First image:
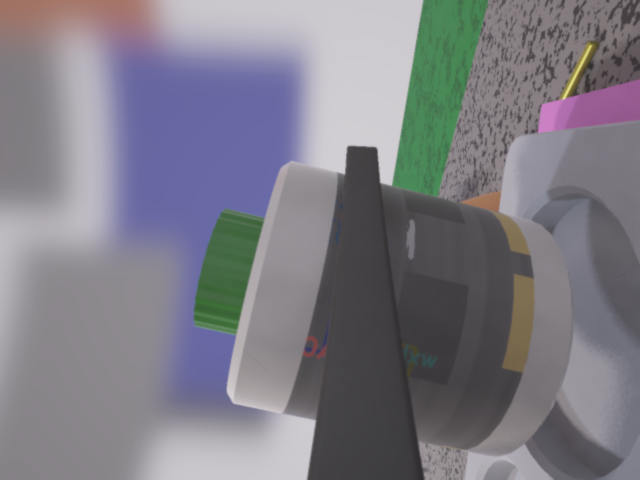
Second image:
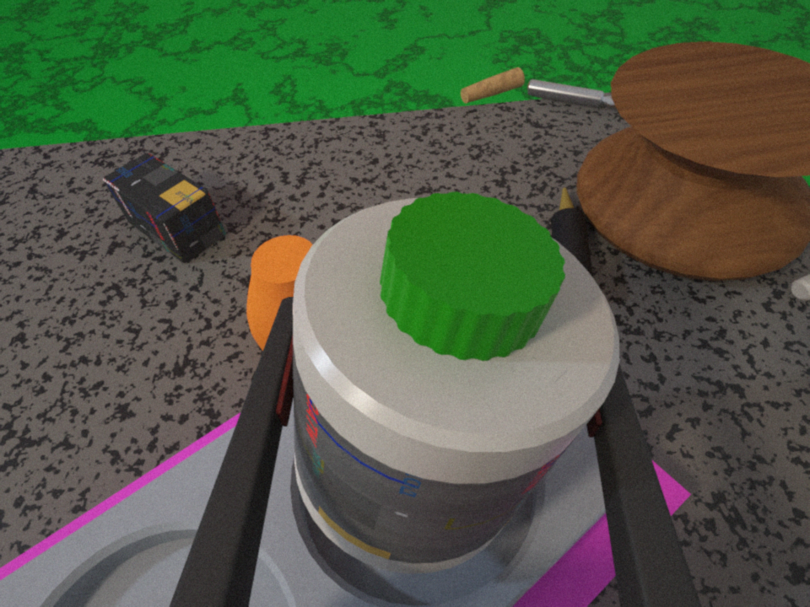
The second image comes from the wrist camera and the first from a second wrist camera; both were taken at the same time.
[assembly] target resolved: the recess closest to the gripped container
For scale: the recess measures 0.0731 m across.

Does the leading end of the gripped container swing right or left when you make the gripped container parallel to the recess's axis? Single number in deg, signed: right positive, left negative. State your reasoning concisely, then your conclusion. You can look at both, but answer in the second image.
Leading end at (407, 455)
50 mm back along its center line: (442, 351)
If it were straight, that would be at (399, 363)
The difference has a component of 43.6 px right
At about 4.66 px/mm, that's 43.6 / 4.66 = 9.4 mm
Its tail end leans asin(9.4 / 50) = 11° that way, so its leading end points left
Answer: 11

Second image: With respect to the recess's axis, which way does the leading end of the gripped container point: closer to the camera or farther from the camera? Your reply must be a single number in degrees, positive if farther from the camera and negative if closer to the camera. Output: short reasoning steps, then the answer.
Leading end at (407, 455)
50 mm back along its center line: (442, 351)
If it were straight, that would be at (399, 363)
The difference has a component of 11.3 px farther from the camera
At about 3.96 px/mm, that's 11.3 / 3.96 = 2.9 mm
Its tail end leans asin(2.9 / 50) = 3° that way, so its leading end points closer to the camera
Answer: -3

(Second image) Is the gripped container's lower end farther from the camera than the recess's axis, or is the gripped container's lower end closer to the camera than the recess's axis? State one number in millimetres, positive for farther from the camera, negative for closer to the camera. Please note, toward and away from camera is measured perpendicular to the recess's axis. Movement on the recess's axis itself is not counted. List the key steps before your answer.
The second image: leading end at (407, 455), recess at (416, 468)
The first image: leading end at (501, 332), recess at (550, 327)
Let g be the gap along the axis, d the offset away from the second image's camera, and s the offset to the right in the second image
s ≈ -2.4 mm
In the second image it looks 3.6 mm out along the axis: 0.36 g + 0.93 d + 0.02 s = 3.6
In the first image it looks 12.0 mm out along the axis: 0.9 g + 0.25 d - 0.36 s = 12.0
Solving: g = 12.6 mm, d = -1.0 mm
Answer: -1.0
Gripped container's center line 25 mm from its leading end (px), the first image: (414, 312)
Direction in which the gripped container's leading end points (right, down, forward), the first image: [0.97, 0.23, 0.07]
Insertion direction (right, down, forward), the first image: [1.00, 0.06, -0.02]
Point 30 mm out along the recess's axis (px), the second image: (414, 425)
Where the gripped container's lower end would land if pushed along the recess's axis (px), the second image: (408, 472)
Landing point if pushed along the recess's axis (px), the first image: (547, 335)
